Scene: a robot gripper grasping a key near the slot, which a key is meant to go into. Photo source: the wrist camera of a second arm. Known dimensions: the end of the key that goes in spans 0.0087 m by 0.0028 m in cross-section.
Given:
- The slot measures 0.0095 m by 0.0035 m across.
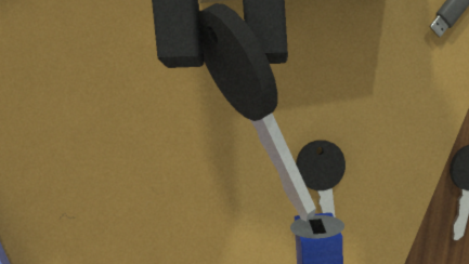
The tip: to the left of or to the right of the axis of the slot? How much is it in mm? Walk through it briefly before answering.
Tip at x=307, y=217, slot at x=317, y=226
Gap along the axis ≈ 3.0 mm
Pushed straight in, it lands at x=308, y=227
Its miss has a component of 9.2 px to the left
Scale that way ≈ 3.72 px/mm
Offset = 9.2 / 3.72 = 2.5 mm
So: left, 2.5 mm
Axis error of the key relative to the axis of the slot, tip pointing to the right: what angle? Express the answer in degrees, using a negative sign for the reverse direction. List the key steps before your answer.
Tip at x=307, y=217
50 mm back along its center line: x=218, y=29
If it were straight, that would be at x=298, y=10
The difference has a component of 79.7 px to the left
At about 4.55 px/mm, that's 79.7 / 4.55 = 17.5 mm
Its back end leans asin(17.5 / 50) = 20° that way, so its tip points to the right
So: 20
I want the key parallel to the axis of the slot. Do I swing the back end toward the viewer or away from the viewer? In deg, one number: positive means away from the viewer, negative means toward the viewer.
3
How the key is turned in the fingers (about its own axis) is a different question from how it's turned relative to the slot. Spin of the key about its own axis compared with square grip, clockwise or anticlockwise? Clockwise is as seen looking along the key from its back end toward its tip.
anticlockwise
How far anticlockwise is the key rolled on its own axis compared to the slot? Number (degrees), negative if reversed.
25
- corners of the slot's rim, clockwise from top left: x=308, y=219, x=321, y=218, x=326, y=233, x=313, y=234
